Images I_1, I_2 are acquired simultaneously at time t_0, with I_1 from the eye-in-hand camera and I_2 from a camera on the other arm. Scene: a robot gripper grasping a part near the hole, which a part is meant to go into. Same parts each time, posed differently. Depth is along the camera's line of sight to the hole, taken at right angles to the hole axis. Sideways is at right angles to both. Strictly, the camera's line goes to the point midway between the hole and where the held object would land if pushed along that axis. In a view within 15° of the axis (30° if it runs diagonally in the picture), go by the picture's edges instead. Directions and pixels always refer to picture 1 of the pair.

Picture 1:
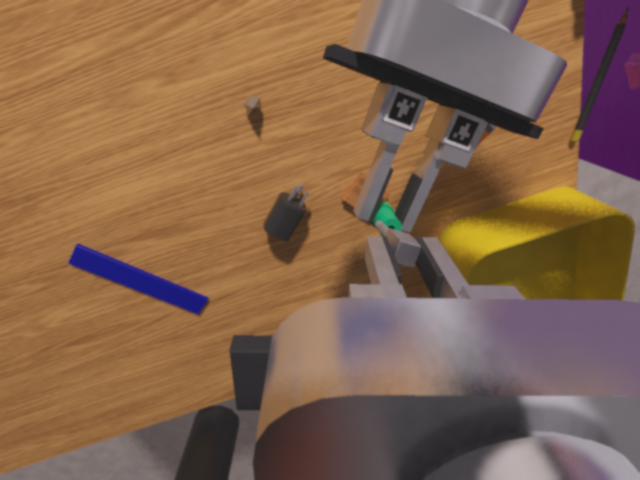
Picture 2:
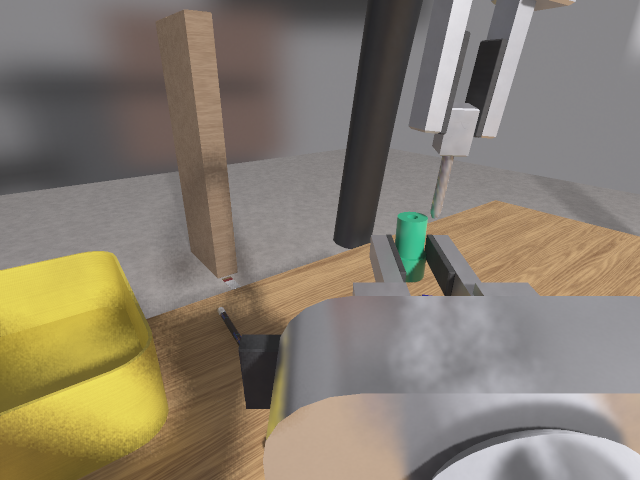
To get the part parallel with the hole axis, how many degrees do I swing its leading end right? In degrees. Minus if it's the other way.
4
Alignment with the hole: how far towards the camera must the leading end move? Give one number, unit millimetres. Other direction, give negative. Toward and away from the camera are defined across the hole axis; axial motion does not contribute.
-7.6
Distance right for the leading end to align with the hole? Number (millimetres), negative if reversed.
3.9
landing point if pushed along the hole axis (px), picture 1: (377, 222)
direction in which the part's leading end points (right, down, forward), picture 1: [-0.13, -0.34, 0.93]
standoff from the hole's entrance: 0.3 mm

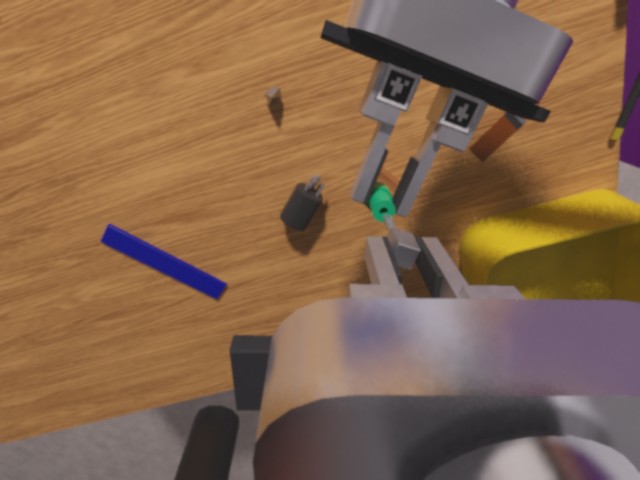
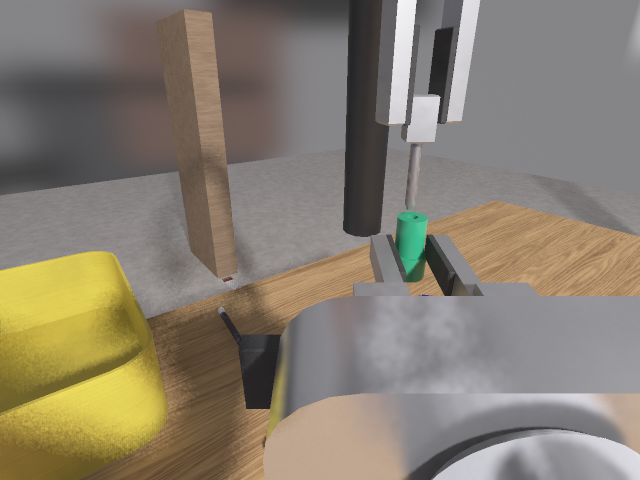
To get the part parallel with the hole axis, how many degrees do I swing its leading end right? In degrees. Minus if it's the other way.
0
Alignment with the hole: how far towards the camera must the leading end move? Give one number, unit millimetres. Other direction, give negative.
1.6
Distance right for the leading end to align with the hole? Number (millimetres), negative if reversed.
-0.2
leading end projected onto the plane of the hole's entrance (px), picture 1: (385, 213)
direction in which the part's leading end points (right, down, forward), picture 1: [-0.01, -0.45, 0.89]
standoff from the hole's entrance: 3.0 mm
